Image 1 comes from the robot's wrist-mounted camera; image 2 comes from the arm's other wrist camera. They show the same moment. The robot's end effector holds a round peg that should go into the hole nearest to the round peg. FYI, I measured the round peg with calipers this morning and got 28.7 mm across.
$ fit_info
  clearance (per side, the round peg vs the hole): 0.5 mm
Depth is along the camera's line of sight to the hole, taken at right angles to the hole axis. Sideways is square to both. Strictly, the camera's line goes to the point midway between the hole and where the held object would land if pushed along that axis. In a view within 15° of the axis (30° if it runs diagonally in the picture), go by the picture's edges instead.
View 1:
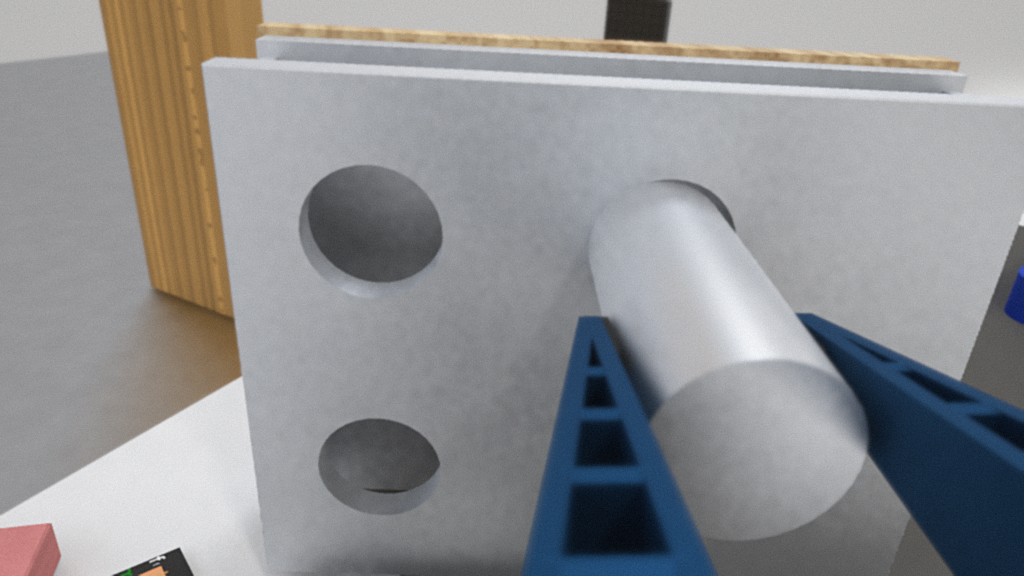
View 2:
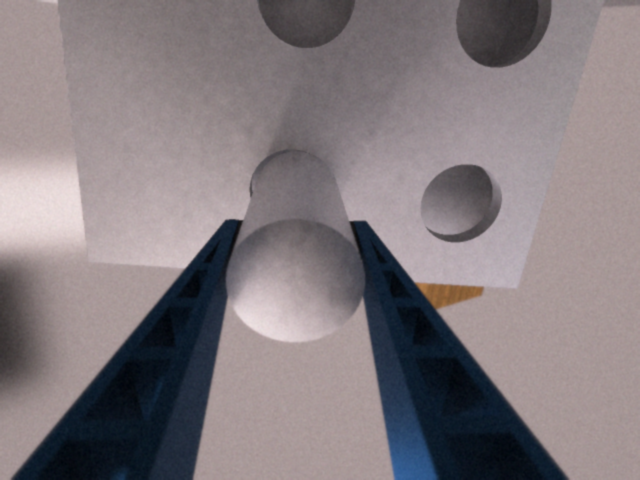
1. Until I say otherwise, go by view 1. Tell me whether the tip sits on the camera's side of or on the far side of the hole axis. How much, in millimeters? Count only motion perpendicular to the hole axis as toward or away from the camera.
camera's side, 0.9 mm

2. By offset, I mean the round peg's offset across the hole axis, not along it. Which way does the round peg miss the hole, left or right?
left

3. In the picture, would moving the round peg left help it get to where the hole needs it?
No
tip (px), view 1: (657, 247)
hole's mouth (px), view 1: (664, 247)
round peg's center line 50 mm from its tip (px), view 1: (717, 378)
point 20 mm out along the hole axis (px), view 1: (684, 289)
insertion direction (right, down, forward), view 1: [0.00, -0.44, 0.90]
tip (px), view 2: (296, 192)
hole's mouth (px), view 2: (292, 191)
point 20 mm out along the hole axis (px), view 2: (291, 209)
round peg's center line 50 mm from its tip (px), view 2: (296, 249)
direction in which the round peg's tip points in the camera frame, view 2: [-0.05, -0.38, 0.92]
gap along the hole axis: 0.2 mm
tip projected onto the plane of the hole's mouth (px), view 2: (296, 192)
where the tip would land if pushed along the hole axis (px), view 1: (656, 247)

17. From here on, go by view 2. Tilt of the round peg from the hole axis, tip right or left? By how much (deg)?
0.0°
